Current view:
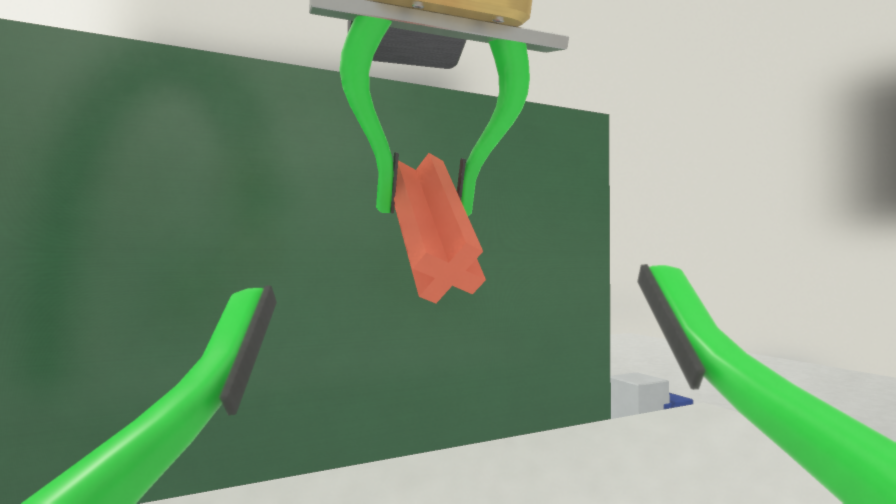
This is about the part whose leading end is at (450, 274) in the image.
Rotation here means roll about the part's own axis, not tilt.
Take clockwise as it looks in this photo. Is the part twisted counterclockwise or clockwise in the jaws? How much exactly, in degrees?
26° clockwise
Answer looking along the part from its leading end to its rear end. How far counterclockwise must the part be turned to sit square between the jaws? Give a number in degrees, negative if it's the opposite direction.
26
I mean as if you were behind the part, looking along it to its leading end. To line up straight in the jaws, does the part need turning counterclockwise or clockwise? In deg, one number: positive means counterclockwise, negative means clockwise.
-26
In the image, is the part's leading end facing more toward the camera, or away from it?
Toward
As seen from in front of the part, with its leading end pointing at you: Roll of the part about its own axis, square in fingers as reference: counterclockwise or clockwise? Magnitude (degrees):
26° clockwise
